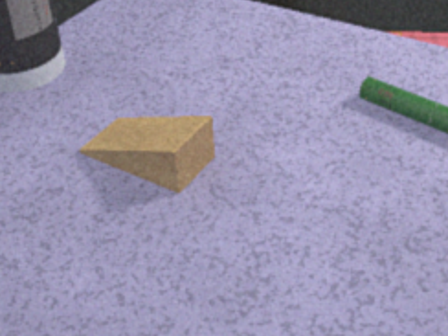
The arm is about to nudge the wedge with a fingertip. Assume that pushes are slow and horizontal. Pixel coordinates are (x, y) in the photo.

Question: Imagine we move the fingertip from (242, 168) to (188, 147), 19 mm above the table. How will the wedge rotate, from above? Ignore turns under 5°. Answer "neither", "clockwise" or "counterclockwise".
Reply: neither
